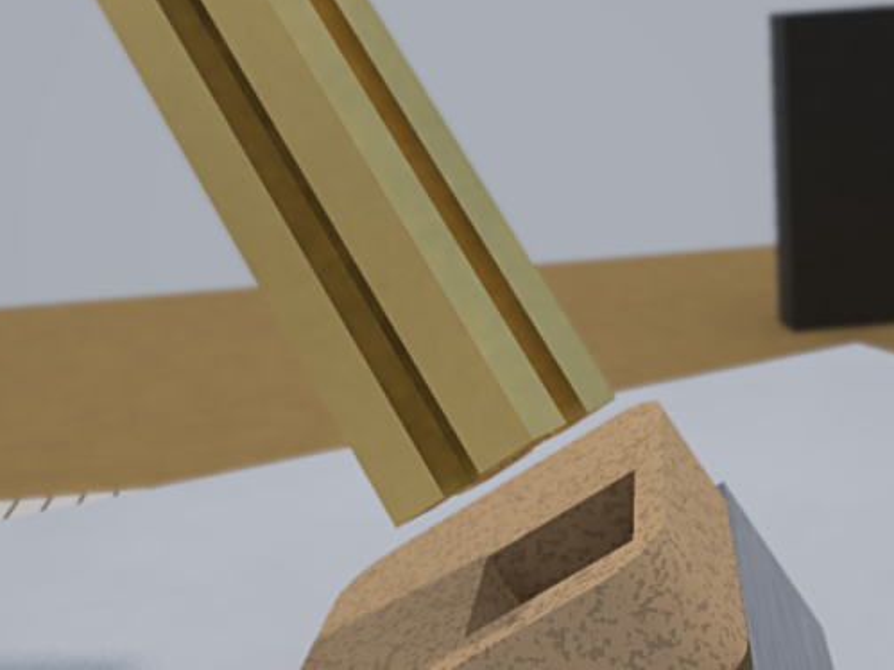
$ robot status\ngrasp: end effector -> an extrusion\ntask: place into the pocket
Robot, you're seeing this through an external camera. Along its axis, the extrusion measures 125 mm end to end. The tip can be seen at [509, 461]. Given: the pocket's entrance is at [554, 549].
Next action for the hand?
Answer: Swing the extrusion's rear end 4 deg left and 15 deg to the near side, pivoting on its tip. Roll it 17 deg counterclockwise, as seen from its rear end. Move the extrusion 2.0 mm left. Then push it straight in.
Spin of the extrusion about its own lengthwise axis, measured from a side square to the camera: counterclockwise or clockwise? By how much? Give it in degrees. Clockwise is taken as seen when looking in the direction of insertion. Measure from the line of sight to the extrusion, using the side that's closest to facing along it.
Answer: 32 deg clockwise
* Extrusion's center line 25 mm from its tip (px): [430, 330]
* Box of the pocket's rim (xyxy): [463, 469, 635, 638]
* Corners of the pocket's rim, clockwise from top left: [487, 557], [635, 469], [633, 540], [463, 638]
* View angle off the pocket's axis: 73 deg
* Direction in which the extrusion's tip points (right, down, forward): [0.51, 0.84, -0.21]
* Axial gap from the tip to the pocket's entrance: 16.0 mm
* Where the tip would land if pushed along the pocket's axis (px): [564, 542]
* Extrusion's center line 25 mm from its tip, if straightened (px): [421, 335]
